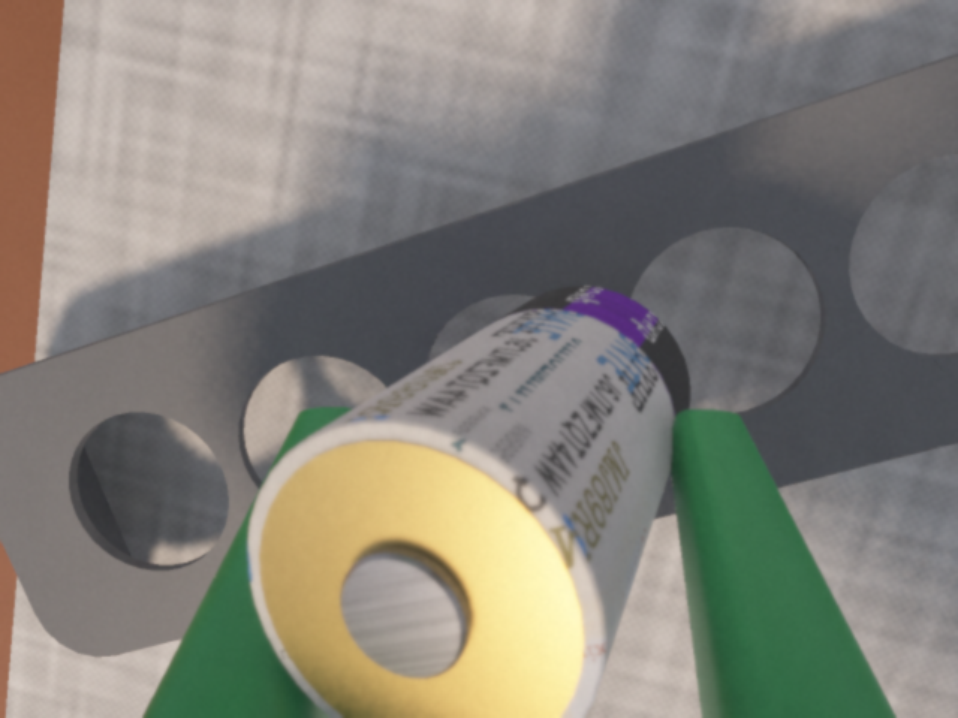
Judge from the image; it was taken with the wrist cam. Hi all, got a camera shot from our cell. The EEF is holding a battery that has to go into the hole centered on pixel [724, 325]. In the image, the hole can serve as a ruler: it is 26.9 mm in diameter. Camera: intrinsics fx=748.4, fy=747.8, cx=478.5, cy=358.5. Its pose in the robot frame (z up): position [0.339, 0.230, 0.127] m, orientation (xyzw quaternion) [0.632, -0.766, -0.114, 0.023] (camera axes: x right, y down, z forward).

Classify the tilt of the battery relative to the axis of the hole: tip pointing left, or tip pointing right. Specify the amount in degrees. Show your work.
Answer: Tip at (584, 387)
50 mm back along its center line: (408, 608)
If it were straight, that would be at (607, 587)
The difference has a component of 201.4 px left
At about 15.84 px/mm, that's 201.4 / 15.84 = 12.7 mm
Its back end leans asin(12.7 / 50) = 15° that way, so its tip points right
Final answer: right, 15°
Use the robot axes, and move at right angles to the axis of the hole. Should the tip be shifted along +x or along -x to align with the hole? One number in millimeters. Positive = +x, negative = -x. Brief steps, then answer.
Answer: Move right ≈ 19.5 mm, along [-0.20, -0.98, 0.00]
Move toward the bottom of the picture ≈ -6.1 mm, along [-0.98, 0.20, 0.00]
x: 19.5 × -0.2 + -6.1 × -0.98 = 2.1 mm
Final answer: 2.1
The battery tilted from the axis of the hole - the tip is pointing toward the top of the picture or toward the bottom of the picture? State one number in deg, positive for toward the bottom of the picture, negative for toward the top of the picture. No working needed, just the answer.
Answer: -4
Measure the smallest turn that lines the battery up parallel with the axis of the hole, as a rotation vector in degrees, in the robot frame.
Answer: [15, 1, 0]
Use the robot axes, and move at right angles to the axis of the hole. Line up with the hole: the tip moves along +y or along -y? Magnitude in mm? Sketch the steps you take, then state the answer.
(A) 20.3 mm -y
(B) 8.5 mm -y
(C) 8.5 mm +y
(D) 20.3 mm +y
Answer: Move right ≈ 19.5 mm, along [-0.20, -0.98, 0.00]
Move toward the bottom of the picture ≈ -6.1 mm, along [-0.98, 0.20, 0.00]
y: 19.5 × -0.98 + -6.1 × 0.2 = -20.3 mm
Final answer: A
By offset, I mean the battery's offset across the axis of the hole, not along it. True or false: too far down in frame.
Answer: True
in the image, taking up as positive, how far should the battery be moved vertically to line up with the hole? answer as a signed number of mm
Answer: +6.1 mm
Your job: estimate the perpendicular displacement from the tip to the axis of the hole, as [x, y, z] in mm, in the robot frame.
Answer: [2.0, -20.3, 0.0]
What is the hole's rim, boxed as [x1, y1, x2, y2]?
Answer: [627, 227, 825, 417]
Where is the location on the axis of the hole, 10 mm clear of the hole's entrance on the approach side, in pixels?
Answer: (741, 338)
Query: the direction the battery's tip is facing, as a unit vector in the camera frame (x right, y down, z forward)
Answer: [0.36, -0.25, 0.90]
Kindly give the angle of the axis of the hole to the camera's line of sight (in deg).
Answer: 15°
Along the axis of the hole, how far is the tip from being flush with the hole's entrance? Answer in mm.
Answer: Can't tell exactly from nearly end-on: probably 7 to 19 mm. A look from the side would settle it.
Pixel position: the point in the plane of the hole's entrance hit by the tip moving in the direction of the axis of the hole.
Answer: (581, 364)
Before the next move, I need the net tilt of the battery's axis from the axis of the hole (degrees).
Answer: 15°
